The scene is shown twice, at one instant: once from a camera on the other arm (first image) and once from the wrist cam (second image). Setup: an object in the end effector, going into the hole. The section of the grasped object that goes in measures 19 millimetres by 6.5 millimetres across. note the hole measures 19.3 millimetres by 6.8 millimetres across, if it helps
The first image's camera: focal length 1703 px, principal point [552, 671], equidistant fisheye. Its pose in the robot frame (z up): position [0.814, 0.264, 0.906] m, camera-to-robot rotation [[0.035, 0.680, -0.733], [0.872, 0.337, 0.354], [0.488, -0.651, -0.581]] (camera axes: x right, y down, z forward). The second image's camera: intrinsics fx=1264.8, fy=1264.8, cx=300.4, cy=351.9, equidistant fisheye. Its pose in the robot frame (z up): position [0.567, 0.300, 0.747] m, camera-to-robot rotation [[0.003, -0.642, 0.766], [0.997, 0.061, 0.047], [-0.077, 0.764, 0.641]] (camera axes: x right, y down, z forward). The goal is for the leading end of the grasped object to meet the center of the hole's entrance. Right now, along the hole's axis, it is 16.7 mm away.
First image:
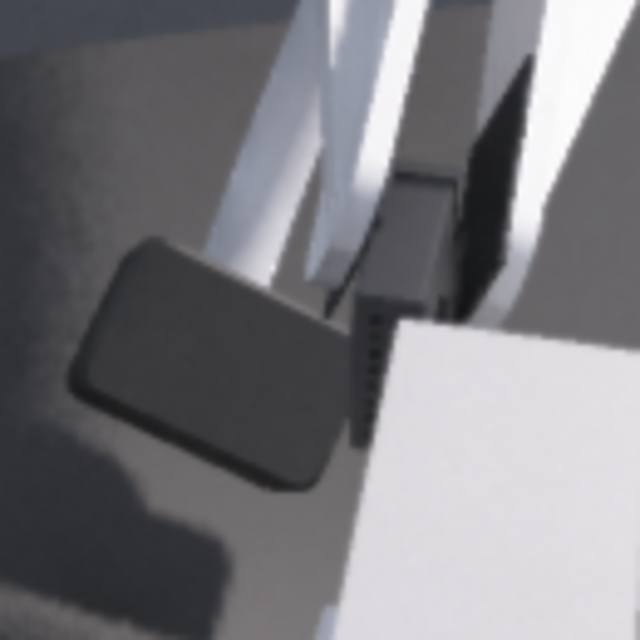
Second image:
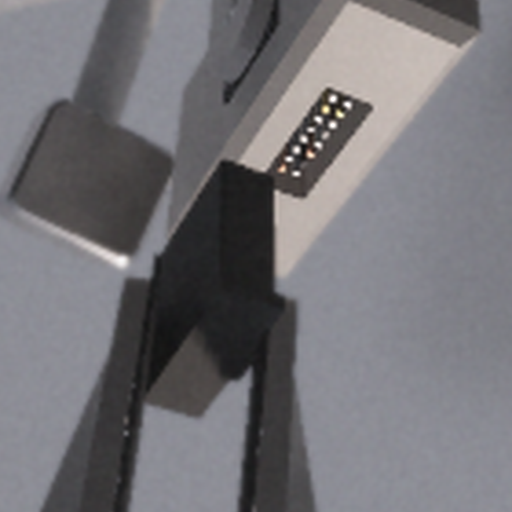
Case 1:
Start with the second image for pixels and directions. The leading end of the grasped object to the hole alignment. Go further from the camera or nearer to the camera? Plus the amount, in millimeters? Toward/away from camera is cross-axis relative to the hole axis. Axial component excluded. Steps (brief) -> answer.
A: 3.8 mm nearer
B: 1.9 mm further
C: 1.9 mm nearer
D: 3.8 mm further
The second image: leading end at [212, 220], hole at [314, 146]
The first image: leading end at [384, 380], hole at [497, 549]
Let g be the gap along the axis, d the offset away from the second image's camera, and s the offset to the right in the second image
s ≈ -11.6 mm
In the second image it looks 8.7 mm out along the axis: 0.71 g + 0.7 d + 0.04 s = 8.7
In the first image it looks -12.2 mm across the axis (right is positive): 0.4 d + 0.92 s = -12.2
Solving: g = 16.7 mm, d = -3.8 mm
So: D

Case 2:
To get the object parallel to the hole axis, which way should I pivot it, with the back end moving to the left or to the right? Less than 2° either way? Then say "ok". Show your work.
Leading end at [212, 220]
10 mm back along its center line: [211, 286]
If it were straight, that would be at [206, 289]
The difference has a component of 4.7 px to the right
At about 9.21 px/mm, that's 4.7 / 9.21 = 0.5 mm
Its back end leans asin(0.5 / 10) = 3° that way, so its leading end points to the left
So: Left

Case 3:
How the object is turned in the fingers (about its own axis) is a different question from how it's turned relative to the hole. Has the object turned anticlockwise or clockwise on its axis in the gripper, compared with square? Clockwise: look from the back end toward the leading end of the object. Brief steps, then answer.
Across its leading end, its midline runs from [186, 211] to [238, 229]
Square in the fingers, that would run from [183, 218] to [240, 222]
So it's rolled about 20° clockwise
So: Clockwise

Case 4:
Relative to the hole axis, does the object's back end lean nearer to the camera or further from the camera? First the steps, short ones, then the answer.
Leading end at [212, 220]
10 mm back along its center line: [211, 286]
If it were straight, that would be at [206, 289]
The difference has a component of 3.2 px nearer to the camera
At about 5.71 px/mm, that's 3.2 / 5.71 = 0.6 mm
Its back end leans asin(0.6 / 10) = 3° that way, so its leading end points further from the camera
So: Nearer

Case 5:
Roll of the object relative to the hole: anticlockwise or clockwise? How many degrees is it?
1° clockwise
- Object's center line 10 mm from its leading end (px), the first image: [403, 310]
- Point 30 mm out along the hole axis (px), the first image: [532, 305]
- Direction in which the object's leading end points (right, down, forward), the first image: [-0.11, 0.78, -0.62]
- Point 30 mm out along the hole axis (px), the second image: [310, 341]
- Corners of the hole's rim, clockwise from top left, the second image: [326, 86], [376, 106], [303, 200], [256, 183]
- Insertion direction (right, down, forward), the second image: [0.02, -0.81, 0.58]
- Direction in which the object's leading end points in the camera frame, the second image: [-0.03, -0.78, 0.62]
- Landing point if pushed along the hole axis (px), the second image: [221, 118]
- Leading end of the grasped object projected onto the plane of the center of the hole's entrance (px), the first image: [354, 522]

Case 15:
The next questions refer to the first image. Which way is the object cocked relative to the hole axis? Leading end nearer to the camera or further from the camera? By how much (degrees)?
4° nearer

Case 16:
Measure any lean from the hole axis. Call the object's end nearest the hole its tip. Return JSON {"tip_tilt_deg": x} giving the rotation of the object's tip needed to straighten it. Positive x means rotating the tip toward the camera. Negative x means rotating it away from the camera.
{"tip_tilt_deg": -4}
